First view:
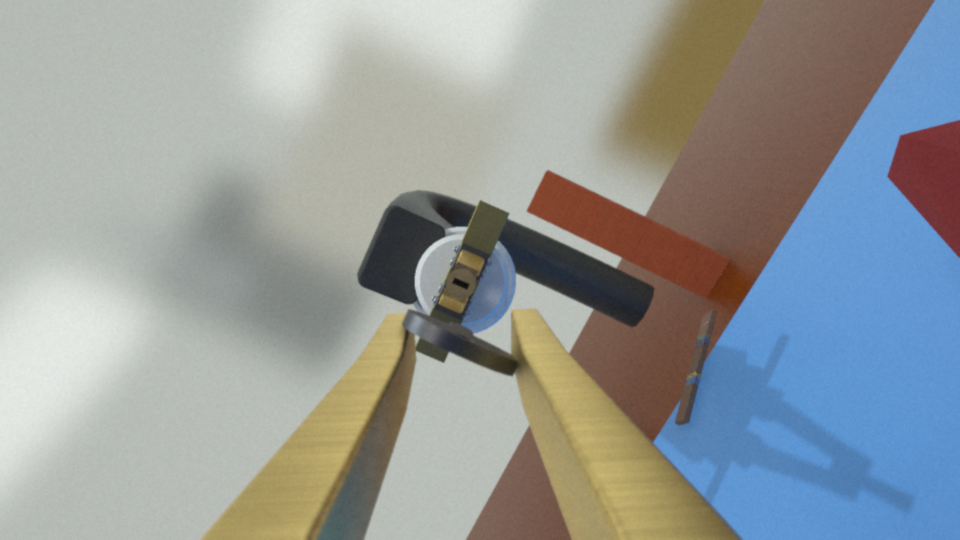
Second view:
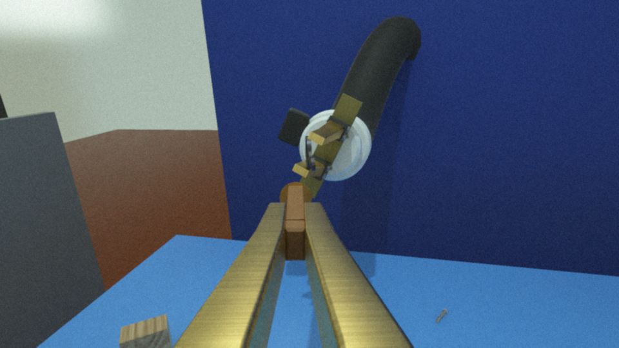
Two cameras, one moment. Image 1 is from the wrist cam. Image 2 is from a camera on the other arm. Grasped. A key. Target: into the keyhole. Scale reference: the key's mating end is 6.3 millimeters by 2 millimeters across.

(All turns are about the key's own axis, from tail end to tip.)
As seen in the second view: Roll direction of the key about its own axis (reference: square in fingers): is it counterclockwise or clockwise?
Counterclockwise
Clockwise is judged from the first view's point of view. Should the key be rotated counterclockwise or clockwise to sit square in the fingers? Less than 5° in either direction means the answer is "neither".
Counterclockwise
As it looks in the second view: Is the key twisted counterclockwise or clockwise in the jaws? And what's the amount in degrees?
27° counterclockwise
